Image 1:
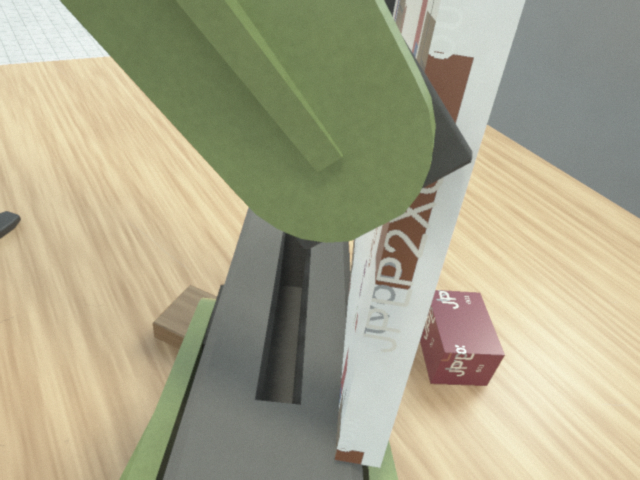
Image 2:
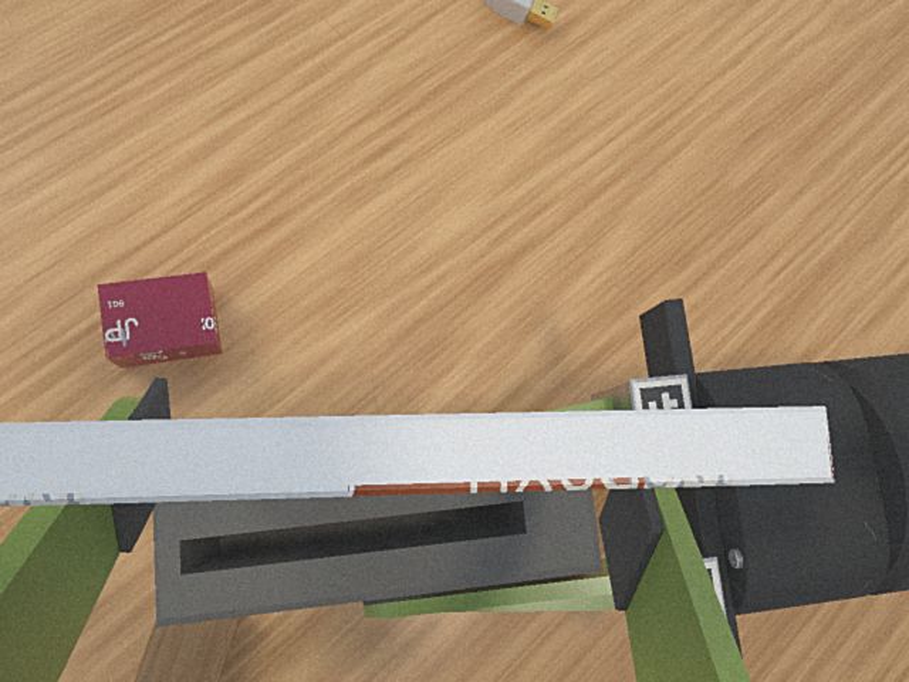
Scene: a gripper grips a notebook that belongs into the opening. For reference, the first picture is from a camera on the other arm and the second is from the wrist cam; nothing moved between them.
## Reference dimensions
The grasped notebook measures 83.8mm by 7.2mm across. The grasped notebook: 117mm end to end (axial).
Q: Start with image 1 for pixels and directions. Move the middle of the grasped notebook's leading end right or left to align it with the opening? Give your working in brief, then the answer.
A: Leading end at [363, 301], opening at [293, 266]
Gap along the axis ≈ 0.7 mm
Pushed straight in, it lands at [363, 303]
Its miss has a component of 74.5 px right
Scale that way ≈ 4.2 px/mm
Offset = 74.5 / 4.2 = 17.7 mm
Answer: left
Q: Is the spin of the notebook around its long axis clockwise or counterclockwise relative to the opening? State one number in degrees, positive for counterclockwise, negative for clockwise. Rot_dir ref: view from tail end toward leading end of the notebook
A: -5
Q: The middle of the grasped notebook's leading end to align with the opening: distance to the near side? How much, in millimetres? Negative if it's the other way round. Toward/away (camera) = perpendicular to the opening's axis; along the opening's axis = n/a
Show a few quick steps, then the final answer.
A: Leading end at [363, 301], opening at [293, 266]
Gap along the axis ≈ 0.7 mm
Pushed straight in, it lands at [363, 303]
Its miss has a component of 25.4 px to the near side
Scale that way ≈ 2.47 px/mm
Offset = 25.4 / 2.47 = 10.3 mm
Answer: -10.3
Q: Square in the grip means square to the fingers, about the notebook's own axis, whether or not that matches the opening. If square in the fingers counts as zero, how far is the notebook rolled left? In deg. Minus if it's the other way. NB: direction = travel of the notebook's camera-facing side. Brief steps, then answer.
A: Across its leading end, its midline runs from [350, 299] to [376, 303]
Square in the fingers, that would run from [350, 297] to [376, 304]
So it's rolled about 9° right
Answer: -9
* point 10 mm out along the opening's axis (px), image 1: [298, 231]
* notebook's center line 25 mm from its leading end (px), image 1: [385, 204]
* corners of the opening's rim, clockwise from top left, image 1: [289, 190], [314, 193], [301, 404], [254, 400]
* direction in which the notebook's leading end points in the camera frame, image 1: [-0.13, 0.85, 0.51]
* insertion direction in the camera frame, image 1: [-0.13, 0.85, 0.51]
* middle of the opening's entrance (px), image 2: [356, 537]
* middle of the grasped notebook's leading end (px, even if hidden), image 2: [398, 463]
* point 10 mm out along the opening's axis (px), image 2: [353, 541]
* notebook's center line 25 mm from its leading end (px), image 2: [397, 462]
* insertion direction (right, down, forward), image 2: [-0.08, 0.18, 0.98]
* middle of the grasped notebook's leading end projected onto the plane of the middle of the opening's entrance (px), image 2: [398, 463]
